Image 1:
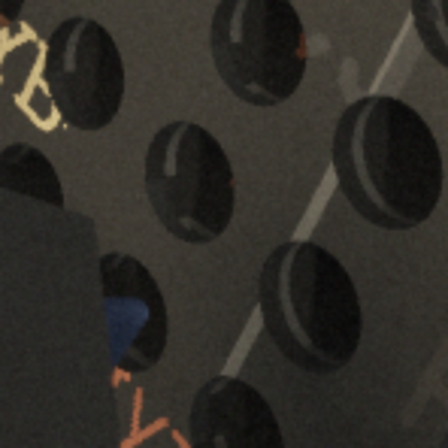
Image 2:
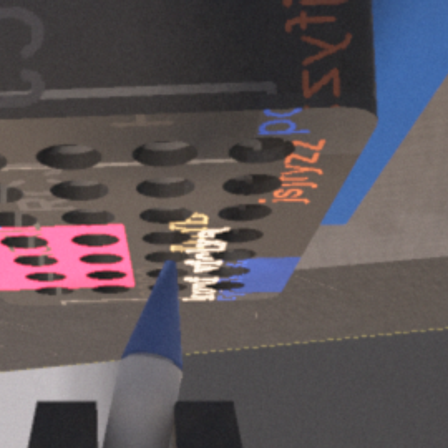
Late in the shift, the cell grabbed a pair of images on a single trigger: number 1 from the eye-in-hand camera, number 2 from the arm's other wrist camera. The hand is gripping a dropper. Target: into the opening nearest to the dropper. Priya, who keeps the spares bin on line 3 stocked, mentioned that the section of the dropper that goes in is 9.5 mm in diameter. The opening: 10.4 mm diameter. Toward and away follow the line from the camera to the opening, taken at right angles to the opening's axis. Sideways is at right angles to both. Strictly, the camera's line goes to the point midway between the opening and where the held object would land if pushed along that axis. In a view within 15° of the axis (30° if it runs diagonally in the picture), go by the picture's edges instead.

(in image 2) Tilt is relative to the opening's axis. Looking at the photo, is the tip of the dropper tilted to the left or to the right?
To the right.
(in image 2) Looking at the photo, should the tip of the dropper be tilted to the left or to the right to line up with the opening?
To the left.
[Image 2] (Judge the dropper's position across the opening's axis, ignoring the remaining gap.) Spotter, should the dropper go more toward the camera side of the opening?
Yes
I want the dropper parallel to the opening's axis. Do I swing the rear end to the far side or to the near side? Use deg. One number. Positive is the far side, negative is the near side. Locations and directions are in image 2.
14
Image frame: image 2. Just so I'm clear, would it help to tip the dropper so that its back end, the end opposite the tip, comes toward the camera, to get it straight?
No
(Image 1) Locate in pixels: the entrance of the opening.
(308, 306)
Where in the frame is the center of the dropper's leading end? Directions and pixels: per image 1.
(137, 311)
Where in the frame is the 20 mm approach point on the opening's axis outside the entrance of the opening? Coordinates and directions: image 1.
(142, 357)
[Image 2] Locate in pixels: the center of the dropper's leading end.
(170, 263)
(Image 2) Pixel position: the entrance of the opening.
(164, 154)
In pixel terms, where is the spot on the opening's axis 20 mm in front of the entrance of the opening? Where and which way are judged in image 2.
(167, 280)
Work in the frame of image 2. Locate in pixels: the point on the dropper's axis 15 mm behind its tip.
(154, 349)
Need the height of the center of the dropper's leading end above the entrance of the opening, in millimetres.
16.2
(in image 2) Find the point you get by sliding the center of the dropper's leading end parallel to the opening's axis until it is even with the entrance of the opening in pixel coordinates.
(168, 164)
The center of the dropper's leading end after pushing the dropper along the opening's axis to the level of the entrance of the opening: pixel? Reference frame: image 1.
(269, 273)
